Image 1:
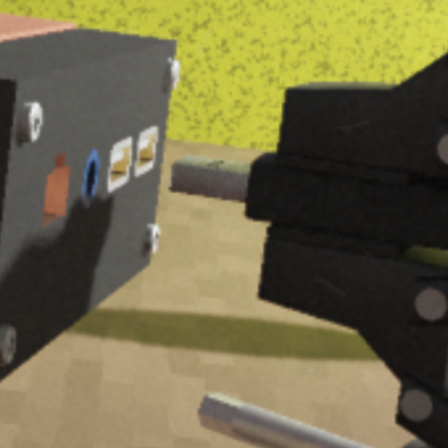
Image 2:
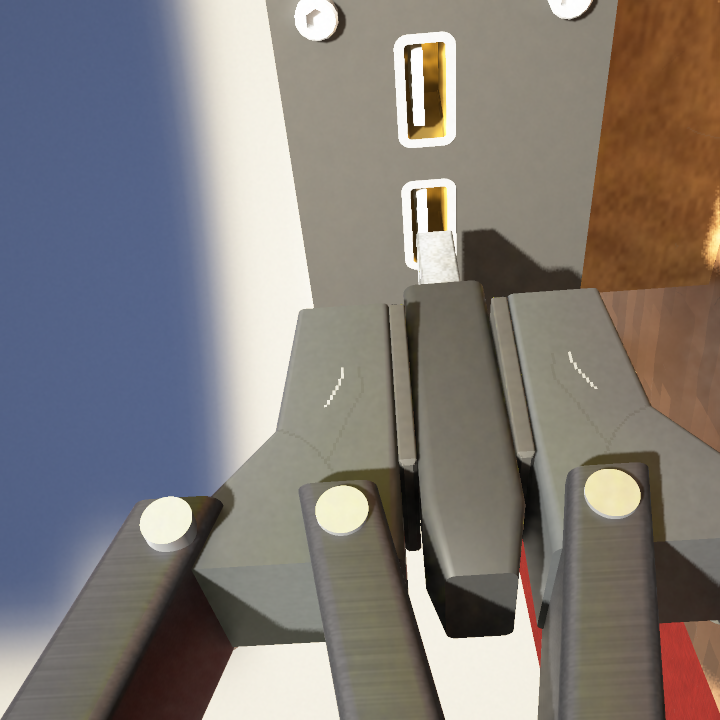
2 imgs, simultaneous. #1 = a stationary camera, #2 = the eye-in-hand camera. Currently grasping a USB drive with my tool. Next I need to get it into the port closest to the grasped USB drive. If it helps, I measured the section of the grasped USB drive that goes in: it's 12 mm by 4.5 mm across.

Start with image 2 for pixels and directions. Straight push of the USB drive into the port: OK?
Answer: Yes. It's lined up and straight, so push it straight in.
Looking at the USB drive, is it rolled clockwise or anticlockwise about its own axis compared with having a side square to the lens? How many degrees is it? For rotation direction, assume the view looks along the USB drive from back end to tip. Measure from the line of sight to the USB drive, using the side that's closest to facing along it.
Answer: Clockwise, 4.9°
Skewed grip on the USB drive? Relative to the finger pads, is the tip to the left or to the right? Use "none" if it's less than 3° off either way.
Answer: none
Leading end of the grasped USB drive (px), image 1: [177, 172]
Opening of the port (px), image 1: [120, 163]
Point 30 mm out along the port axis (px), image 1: [311, 192]
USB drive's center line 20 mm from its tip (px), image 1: [306, 191]
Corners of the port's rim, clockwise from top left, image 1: [113, 152], [130, 144], [126, 174], [109, 184]
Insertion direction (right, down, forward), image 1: [-0.97, -0.15, 0.20]
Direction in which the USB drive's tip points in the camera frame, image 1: [-0.97, -0.15, 0.19]
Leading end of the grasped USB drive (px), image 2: [435, 268]
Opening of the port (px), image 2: [429, 225]
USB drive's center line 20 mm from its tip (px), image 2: [449, 378]
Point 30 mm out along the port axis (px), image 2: [450, 383]
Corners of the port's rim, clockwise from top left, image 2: [410, 188], [447, 185], [447, 260], [413, 262]
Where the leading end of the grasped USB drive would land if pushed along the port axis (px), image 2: [429, 226]
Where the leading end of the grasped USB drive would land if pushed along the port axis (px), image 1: [119, 163]
